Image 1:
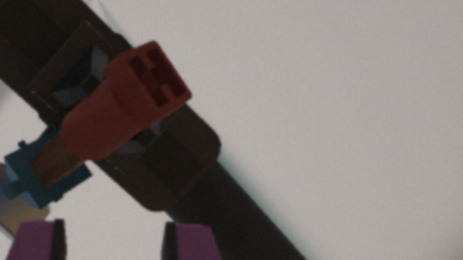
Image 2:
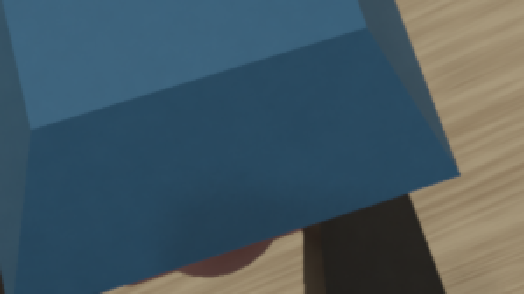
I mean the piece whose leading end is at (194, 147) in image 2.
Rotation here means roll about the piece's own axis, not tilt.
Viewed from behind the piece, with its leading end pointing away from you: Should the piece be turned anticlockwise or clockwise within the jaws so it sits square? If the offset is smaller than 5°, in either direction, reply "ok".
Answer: clockwise
